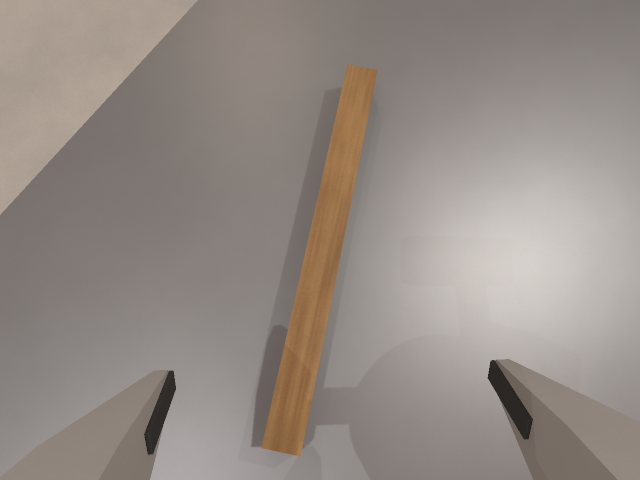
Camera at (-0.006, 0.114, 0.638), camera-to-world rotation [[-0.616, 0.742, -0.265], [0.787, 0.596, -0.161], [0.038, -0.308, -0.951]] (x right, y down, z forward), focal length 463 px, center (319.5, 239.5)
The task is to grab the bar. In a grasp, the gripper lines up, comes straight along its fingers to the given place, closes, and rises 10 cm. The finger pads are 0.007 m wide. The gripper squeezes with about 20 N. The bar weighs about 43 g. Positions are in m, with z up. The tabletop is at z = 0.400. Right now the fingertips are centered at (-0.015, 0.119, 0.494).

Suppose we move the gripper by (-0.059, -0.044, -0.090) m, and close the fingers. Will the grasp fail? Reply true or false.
false

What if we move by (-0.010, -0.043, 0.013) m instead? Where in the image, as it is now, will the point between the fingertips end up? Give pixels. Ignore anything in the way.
(242, 249)

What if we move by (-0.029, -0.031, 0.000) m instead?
(313, 241)
